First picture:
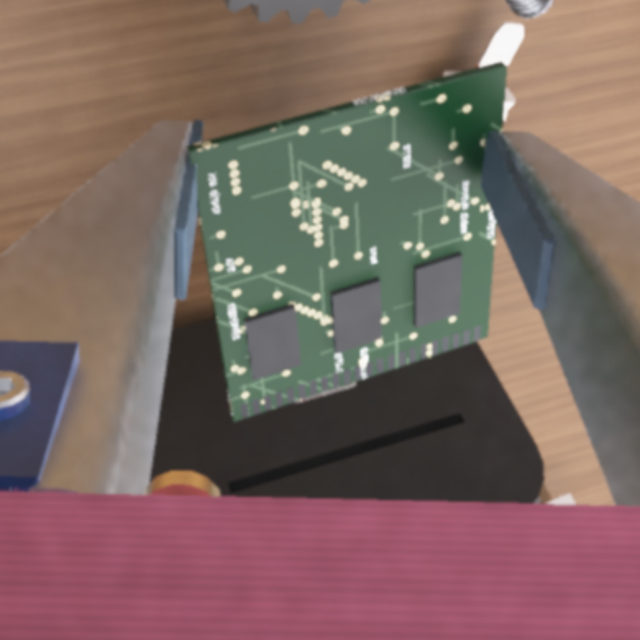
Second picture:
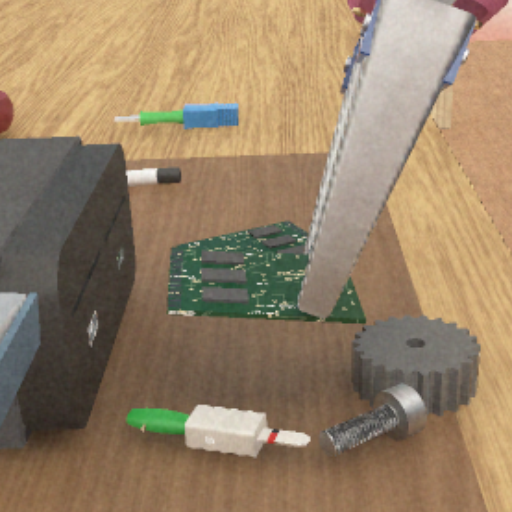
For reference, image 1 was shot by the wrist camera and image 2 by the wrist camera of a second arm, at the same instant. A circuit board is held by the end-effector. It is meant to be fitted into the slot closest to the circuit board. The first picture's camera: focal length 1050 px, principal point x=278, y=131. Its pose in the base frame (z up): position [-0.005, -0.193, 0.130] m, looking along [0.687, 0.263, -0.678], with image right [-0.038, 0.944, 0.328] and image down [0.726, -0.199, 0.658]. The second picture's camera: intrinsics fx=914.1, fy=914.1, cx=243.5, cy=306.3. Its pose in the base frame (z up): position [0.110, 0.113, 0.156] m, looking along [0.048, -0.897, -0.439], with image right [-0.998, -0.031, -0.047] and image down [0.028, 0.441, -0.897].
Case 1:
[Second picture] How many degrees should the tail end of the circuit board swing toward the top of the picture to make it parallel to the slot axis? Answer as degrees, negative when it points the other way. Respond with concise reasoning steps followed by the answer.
Leading end at x=169, y=278
50 mm back along its center line: x=330, y=286
If it were straight, that would be at x=332, y=273
The difference has a component of 13.3 px toward the bottom of the picture
At about 3.26 px/mm, that's 13.3 / 3.26 = 4.1 mm
Its tail end leans asin(4.1 / 50) = 5° that way, so its leading end points toward the top of the picture
Answer: 5
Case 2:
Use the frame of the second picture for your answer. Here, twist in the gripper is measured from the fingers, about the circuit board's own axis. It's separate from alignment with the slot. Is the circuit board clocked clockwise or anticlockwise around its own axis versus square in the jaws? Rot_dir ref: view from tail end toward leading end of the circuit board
Anticlockwise
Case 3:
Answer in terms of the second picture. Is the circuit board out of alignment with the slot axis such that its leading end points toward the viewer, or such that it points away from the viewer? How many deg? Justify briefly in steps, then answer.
If it were straight, the circuit board would be seen about 83° from end-on
It's seen about 90° from end-on
Its tail end leans 90 - 83 = 7° away from the viewer, so its leading end points toward the viewer
Answer: 7° toward
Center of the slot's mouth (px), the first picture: x=349, y=451
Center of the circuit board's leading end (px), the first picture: x=362, y=375
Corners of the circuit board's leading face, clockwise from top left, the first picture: x=233, y=414, x=481, y=332, x=486, y=338, x=236, y=421
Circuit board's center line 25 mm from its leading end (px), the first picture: x=358, y=272
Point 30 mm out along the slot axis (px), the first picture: x=364, y=358
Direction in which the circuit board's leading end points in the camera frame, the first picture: [0.08, 0.78, 0.62]
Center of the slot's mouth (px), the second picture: x=86, y=281
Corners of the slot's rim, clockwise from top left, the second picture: x=99, y=249, x=100, y=255, x=72, y=319, x=71, y=312
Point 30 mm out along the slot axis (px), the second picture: x=183, y=278
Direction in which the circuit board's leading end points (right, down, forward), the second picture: [-1.00, -0.05, -0.08]
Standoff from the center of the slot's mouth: 25.4 mm
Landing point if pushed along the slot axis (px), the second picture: x=86, y=280
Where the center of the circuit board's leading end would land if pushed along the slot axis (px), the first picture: x=350, y=453
